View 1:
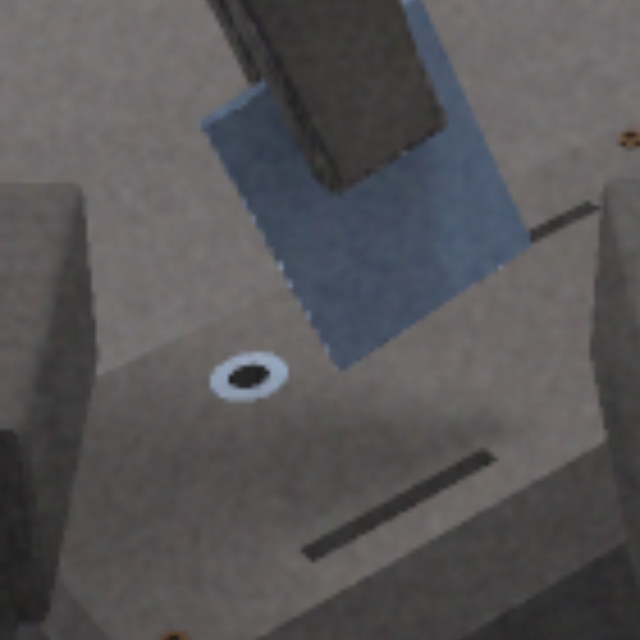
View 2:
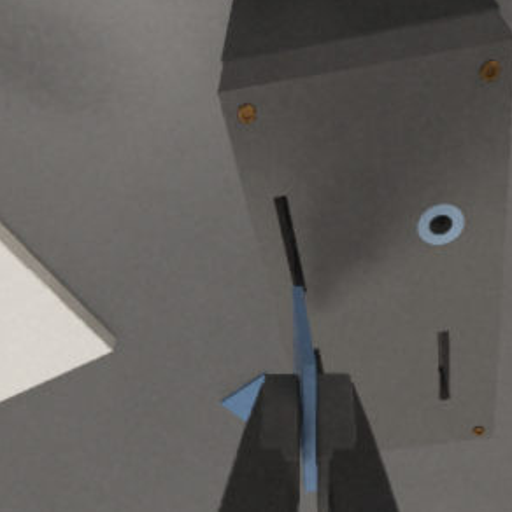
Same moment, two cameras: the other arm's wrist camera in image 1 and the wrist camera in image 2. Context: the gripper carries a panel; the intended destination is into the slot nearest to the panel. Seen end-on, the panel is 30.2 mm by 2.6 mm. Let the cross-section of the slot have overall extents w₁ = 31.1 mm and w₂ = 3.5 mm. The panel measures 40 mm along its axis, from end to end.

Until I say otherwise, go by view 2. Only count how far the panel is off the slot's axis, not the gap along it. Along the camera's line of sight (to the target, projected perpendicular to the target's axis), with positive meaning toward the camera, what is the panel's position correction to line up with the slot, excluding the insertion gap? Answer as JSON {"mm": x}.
{"mm": 9}
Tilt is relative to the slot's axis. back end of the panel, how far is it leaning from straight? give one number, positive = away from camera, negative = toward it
-16°
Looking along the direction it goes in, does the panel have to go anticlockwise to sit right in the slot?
Yes
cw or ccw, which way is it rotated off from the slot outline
cw
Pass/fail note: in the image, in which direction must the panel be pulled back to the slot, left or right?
Left
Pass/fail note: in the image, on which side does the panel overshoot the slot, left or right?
Right
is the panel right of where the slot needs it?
yes
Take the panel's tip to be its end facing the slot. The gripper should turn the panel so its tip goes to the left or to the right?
So the tip goes to the right.
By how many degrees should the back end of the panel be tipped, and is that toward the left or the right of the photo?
3°, toward the left.
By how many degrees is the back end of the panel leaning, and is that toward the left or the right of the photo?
3°, toward the right.
